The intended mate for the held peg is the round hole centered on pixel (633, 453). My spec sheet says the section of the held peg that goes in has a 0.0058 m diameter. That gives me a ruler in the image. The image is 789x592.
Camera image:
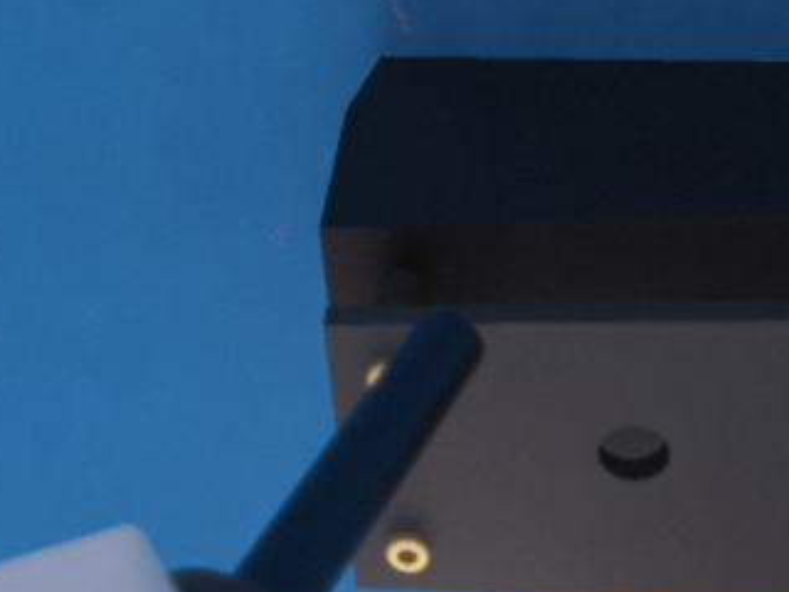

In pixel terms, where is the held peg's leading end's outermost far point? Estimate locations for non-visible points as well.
(451, 371)

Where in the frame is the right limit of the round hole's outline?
(670, 454)

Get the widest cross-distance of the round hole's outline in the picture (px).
72

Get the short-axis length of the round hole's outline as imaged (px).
54

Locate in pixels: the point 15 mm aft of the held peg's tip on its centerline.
(369, 456)

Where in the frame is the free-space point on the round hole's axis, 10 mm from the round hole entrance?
(643, 533)

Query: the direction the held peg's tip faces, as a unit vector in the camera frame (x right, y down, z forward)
[0.53, -0.46, 0.71]

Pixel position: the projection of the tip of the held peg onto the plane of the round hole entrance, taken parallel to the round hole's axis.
(452, 281)

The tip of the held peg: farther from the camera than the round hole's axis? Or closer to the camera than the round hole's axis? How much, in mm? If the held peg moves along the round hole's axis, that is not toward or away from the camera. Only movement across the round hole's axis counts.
18 mm closer

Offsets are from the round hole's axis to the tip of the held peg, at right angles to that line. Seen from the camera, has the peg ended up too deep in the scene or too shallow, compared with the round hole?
Too shallow

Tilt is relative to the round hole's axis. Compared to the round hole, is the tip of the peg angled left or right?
Right.
